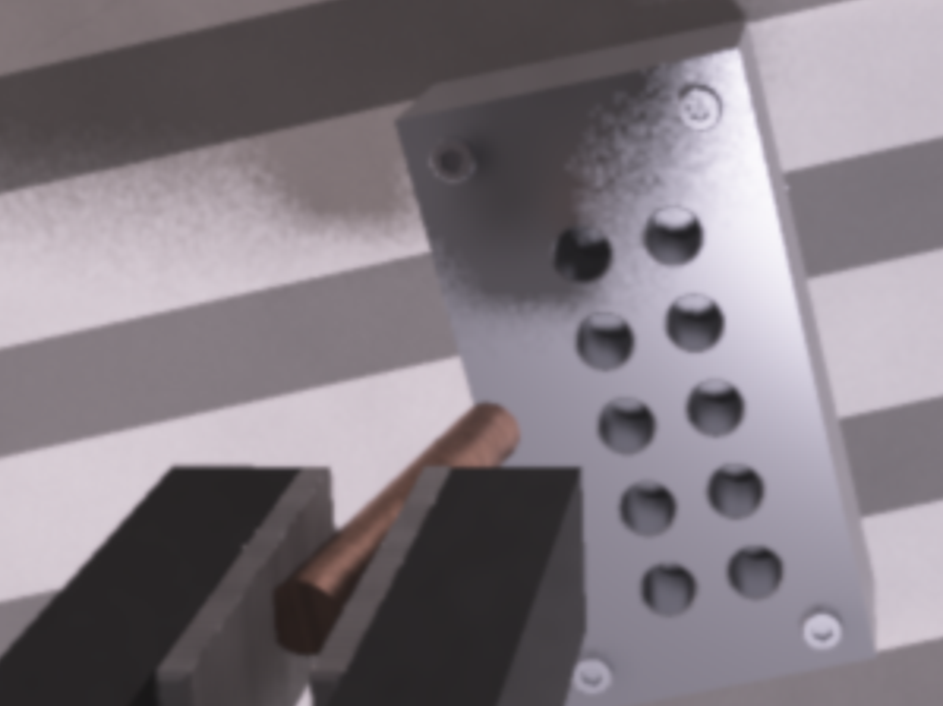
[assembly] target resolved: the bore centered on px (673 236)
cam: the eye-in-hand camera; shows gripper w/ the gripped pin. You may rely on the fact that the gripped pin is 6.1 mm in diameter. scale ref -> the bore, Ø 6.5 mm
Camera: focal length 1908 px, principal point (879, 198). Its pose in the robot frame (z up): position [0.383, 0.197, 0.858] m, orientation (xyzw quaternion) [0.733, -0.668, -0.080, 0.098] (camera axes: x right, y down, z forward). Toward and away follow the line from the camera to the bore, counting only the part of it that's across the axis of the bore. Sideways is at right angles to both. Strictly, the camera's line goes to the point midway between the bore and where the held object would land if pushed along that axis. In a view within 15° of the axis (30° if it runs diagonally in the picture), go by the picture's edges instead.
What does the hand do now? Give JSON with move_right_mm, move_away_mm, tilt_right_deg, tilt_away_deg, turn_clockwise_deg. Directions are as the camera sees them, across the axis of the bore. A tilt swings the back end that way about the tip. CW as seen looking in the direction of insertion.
{"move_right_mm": 9.6, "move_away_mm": -14.6, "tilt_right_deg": 9, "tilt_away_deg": -2, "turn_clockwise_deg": 0}

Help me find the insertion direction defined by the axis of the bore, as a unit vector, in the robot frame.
[0.00, 0.00, -1.00]

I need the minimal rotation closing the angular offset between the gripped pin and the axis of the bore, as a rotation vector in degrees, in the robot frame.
[9, -1, 0]

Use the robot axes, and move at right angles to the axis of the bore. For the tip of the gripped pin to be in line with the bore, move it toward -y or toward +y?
-y

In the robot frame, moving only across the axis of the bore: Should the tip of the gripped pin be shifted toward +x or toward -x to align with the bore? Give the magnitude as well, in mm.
10.8 mm +x
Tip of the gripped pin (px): (489, 432)
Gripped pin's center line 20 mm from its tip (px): (411, 510)
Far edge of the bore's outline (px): (662, 261)
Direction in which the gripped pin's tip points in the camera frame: [0.14, -0.22, 0.97]
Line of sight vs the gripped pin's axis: 28 deg
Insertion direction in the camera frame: [-0.01, -0.25, 0.97]
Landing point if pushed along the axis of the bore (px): (546, 317)
